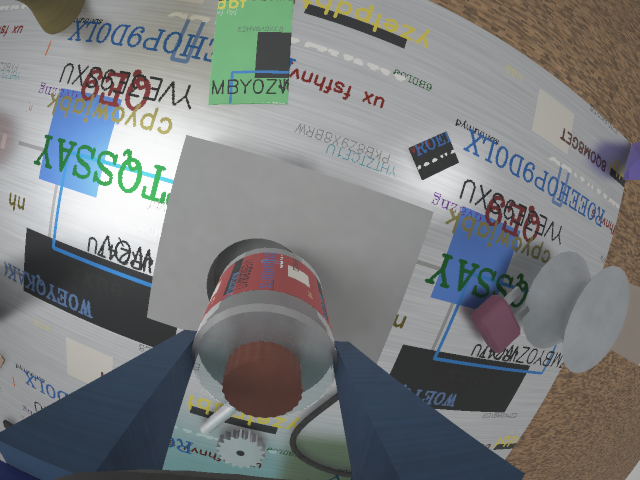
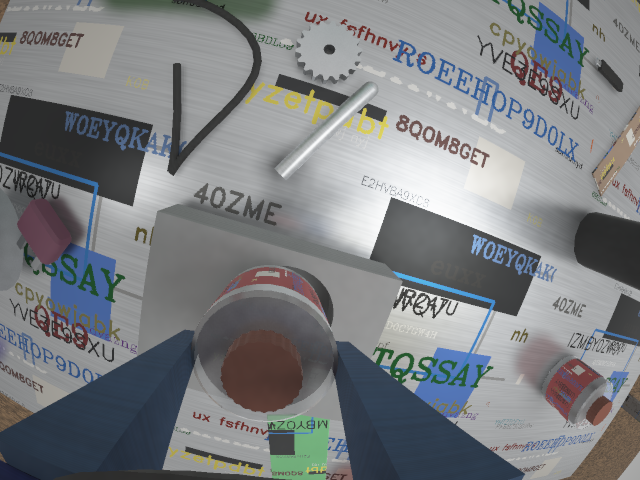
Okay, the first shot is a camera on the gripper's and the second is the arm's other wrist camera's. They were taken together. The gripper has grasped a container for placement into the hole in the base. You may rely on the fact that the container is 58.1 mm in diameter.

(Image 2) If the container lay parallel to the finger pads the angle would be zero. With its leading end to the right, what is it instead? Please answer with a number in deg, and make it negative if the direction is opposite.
0
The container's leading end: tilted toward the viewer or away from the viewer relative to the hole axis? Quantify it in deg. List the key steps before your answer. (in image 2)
If it were straight, the container would be seen about 25° from end-on
It's seen about 18° from end-on
Its tail end leans 25 - 18 = 7° toward the viewer, so its leading end points away from the viewer
Final answer: away, 7°
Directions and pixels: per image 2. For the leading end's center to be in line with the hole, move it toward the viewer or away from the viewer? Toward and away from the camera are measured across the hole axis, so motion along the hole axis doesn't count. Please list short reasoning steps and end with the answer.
Image 2: leading end at (270, 315), hole at (282, 314)
Image 1: leading end at (269, 296), hole at (257, 290)
Let g be the gap along the axis, d the offset away from image 2's camera, and s the offset to the right in image 2
s ≈ -7.2 mm
In image 2 it looks 0.5 mm out along the axis: 0.42 g + 0.9 d + 0.04 s = 0.5
In image 1 it looks 1.6 mm out along the axis: 0.33 g - 0.93 d + 0.17 s = 1.6
Solving: g = 4.8 mm, d = -1.3 mm
Final answer: away
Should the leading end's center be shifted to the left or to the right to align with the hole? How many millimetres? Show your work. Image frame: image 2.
Leading end at (270, 315), hole at (282, 314)
Gap along the axis ≈ 4.7 mm
Pushed straight in, it lands at (270, 311)
Its miss has a component of 12.6 px to the left
Scale that way ≈ 1.73 px/mm
Offset = 12.6 / 1.73 = 7.3 mm
Final answer: right, 7.3 mm
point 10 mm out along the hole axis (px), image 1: (256, 296)
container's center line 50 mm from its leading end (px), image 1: (265, 350)
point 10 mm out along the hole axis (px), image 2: (282, 322)
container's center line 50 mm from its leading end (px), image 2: (265, 350)
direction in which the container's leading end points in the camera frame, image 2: [-0.10, -0.08, 0.99]
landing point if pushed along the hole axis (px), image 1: (270, 293)
